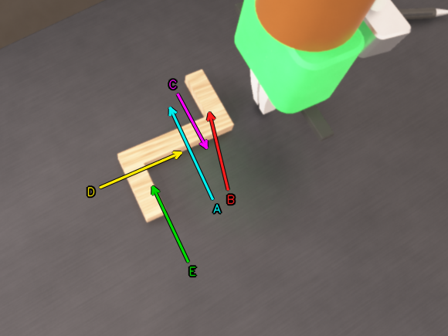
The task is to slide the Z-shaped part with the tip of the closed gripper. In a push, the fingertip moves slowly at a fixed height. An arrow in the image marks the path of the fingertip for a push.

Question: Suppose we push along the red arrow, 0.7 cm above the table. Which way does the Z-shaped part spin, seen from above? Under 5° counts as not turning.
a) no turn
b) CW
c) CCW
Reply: c

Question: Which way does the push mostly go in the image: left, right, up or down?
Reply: up
